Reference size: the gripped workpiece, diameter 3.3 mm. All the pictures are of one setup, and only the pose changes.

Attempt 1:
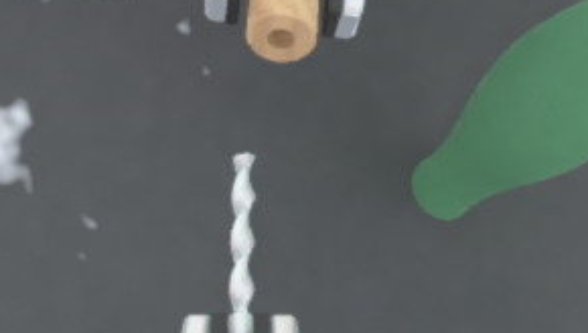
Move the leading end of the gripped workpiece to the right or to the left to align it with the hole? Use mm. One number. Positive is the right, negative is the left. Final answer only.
+4
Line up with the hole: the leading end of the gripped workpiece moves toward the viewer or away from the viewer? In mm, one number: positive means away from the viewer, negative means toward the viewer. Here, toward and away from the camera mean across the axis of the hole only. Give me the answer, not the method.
0
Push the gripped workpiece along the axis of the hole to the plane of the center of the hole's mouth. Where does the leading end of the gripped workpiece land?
(255, 38)

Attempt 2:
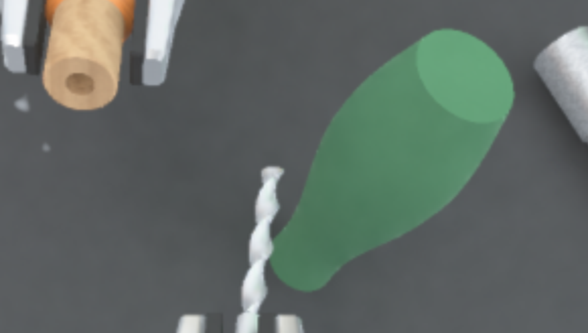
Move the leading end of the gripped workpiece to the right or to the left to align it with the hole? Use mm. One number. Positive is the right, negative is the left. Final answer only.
-29
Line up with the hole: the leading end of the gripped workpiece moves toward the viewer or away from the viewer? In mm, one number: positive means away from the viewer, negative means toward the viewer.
-4
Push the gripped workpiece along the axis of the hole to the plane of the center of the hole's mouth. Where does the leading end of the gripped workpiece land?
(272, 120)

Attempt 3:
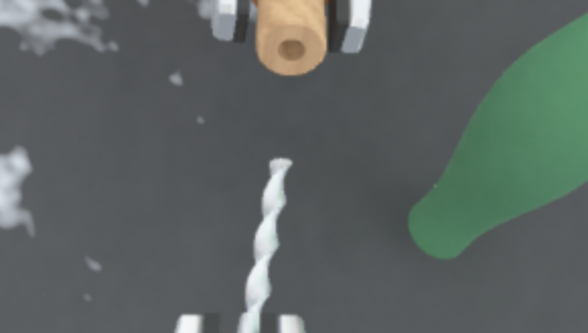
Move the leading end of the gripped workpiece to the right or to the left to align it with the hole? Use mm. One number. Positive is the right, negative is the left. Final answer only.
+2
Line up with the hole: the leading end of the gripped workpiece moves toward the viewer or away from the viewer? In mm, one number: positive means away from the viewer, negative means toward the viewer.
-1
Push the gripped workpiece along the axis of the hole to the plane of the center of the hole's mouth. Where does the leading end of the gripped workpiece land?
(280, 56)

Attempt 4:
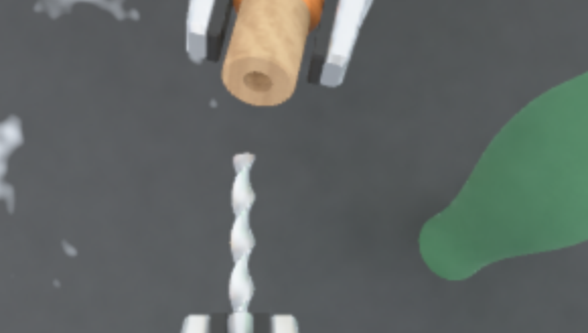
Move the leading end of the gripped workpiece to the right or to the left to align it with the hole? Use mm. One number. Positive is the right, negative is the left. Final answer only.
-1
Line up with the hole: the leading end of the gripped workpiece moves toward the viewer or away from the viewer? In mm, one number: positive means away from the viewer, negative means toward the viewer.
-4
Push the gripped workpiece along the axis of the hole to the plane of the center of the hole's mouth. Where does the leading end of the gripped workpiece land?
(258, 101)

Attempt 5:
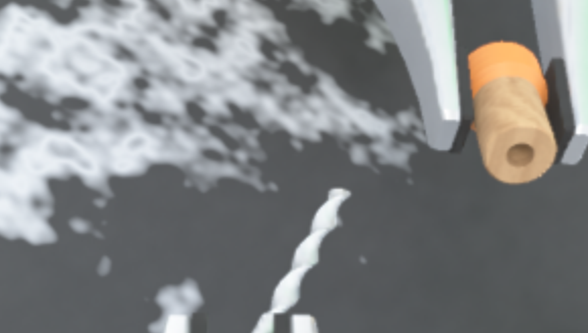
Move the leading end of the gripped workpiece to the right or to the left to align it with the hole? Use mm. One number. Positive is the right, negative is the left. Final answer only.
+27
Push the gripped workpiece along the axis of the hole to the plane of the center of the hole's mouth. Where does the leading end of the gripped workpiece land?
(337, 163)

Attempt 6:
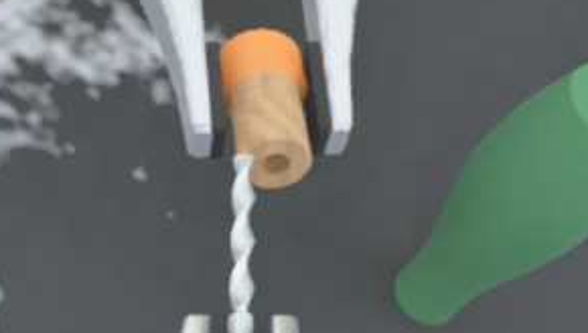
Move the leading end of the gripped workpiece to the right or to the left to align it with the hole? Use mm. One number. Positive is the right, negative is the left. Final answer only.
+4
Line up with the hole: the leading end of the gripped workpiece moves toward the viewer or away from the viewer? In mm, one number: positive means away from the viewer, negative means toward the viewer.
+3
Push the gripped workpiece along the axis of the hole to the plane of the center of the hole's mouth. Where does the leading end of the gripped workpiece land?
(243, 152)
